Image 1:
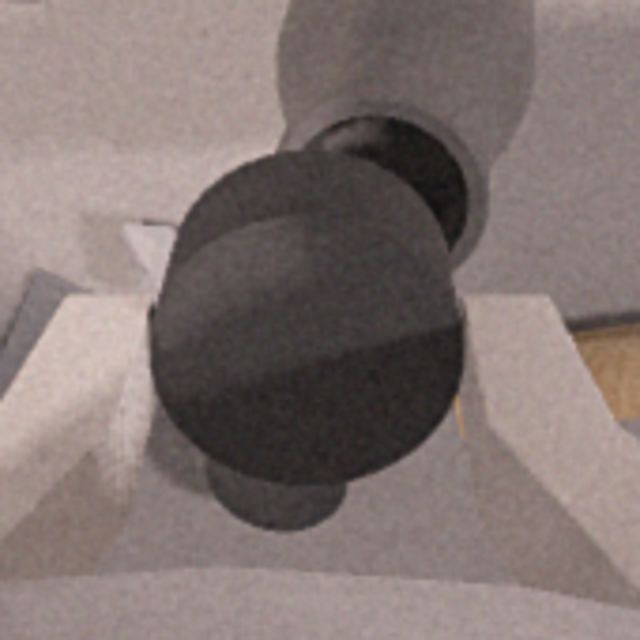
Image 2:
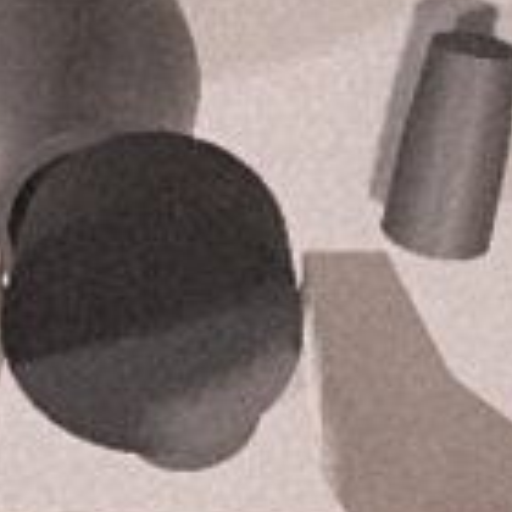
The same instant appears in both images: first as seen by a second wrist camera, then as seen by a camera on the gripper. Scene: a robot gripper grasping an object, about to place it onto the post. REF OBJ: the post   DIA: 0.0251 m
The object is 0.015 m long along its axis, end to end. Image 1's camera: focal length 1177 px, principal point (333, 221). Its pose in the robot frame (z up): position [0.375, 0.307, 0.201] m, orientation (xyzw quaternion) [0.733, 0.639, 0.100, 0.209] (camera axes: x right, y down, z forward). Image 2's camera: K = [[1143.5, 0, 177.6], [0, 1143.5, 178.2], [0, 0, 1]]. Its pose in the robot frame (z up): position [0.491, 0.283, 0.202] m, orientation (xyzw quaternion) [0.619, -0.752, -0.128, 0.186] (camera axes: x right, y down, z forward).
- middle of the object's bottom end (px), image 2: (154, 253)
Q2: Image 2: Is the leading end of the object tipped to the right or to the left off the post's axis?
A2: right
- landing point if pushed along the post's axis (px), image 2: (143, 201)
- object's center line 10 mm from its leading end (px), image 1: (307, 328)
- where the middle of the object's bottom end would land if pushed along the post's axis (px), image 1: (325, 224)
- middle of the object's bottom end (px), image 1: (309, 278)
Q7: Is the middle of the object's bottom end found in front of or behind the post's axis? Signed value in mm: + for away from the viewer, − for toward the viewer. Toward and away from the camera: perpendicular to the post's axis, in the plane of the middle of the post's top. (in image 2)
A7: -2.4
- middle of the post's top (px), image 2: (95, 227)
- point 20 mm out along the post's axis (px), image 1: (357, 289)
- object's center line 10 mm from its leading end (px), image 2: (152, 303)
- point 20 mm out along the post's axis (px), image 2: (106, 318)
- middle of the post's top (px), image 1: (376, 201)
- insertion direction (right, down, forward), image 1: [0.12, -0.44, 0.89]
